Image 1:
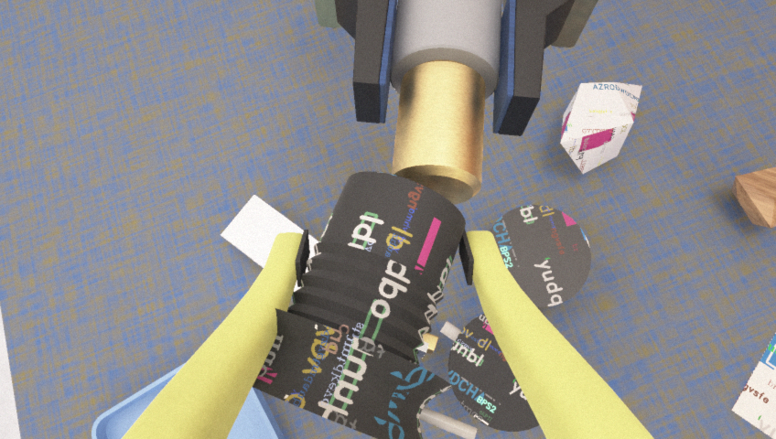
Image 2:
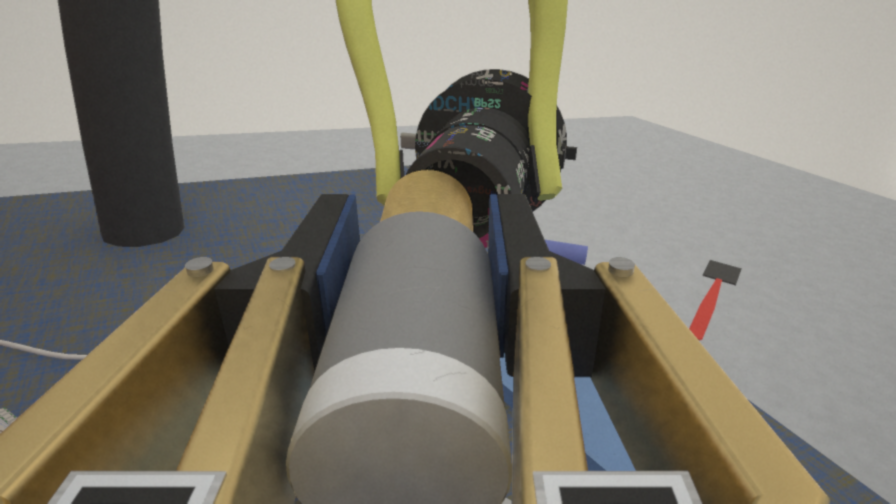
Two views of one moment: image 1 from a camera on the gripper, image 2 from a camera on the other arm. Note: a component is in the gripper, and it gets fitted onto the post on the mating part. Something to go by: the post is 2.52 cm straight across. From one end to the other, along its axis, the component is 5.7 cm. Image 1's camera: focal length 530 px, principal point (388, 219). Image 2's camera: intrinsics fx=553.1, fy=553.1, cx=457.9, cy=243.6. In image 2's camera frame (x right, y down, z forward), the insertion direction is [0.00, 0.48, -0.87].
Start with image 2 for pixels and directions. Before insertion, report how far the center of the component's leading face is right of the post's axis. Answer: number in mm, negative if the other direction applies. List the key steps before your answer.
Leading end at (455, 202), post at (428, 208)
Gap along the axis ≈ 4.7 mm
Pushed straight on, it lands at (455, 209)
Its miss has a component of 26.9 px right
Scale that way ≈ 3.41 px/mm
Offset = 26.9 / 3.41 = 7.9 mm
Answer: 7.9
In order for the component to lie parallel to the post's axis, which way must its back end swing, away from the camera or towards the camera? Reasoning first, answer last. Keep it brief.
Leading end at (455, 202)
50 mm back along its center line: (491, 147)
If it were straight, that would be at (456, 147)
The difference has a component of 3.2 px towards the camera
At about 2.54 px/mm, that's 3.2 / 2.54 = 1.3 mm
Its back end leans asin(1.3 / 50) = 1° that way, so its leading end points away from the camera
Answer: away
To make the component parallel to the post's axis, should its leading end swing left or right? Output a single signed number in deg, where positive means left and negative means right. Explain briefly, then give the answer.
Leading end at (455, 202)
50 mm back along its center line: (491, 147)
If it were straight, that would be at (456, 147)
The difference has a component of 34.8 px right
At about 2.64 px/mm, that's 34.8 / 2.64 = 13.2 mm
Its back end leans asin(13.2 / 50) = 15° that way, so its leading end points left
Answer: -15
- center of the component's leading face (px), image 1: (405, 204)
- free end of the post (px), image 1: (435, 191)
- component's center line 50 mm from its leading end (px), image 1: (334, 381)
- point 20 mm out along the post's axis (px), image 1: (429, 260)
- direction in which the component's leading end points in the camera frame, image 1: [0.36, -0.87, 0.32]
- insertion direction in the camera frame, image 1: [0.10, -0.94, 0.34]
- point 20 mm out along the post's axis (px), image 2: (431, 181)
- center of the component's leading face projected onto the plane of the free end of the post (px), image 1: (406, 189)
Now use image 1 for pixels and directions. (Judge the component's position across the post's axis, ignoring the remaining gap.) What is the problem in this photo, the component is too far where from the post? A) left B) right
A
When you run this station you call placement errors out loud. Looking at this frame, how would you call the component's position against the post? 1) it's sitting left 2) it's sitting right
1
